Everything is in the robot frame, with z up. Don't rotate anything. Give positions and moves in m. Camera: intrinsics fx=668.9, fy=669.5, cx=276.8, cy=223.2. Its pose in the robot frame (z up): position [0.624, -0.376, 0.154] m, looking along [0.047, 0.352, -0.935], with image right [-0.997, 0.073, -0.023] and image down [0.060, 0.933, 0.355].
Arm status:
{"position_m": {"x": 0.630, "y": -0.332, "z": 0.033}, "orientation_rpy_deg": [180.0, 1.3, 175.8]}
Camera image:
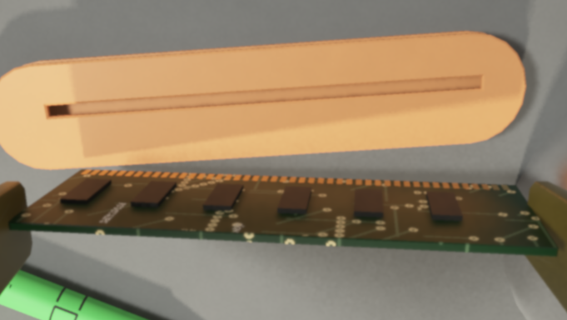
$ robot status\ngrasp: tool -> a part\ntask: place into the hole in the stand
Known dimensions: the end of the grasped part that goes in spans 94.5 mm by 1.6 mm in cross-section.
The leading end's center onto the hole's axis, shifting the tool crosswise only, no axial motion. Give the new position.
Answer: {"x": 0.635, "y": -0.349, "z": 0.033}
